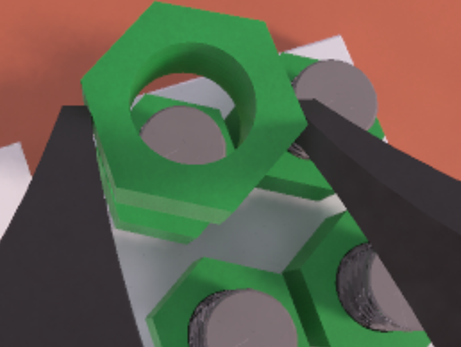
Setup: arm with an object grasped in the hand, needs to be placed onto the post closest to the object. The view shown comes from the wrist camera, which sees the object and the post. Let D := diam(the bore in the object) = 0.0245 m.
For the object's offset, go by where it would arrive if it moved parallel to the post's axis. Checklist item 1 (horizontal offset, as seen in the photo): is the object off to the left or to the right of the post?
Left
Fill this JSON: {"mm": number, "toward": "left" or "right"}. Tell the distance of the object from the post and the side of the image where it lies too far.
{"mm": 4.9, "toward": "left"}
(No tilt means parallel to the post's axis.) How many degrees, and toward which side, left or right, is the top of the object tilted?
4 degrees, left
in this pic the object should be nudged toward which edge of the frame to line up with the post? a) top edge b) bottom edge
a
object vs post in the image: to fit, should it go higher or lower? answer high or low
high
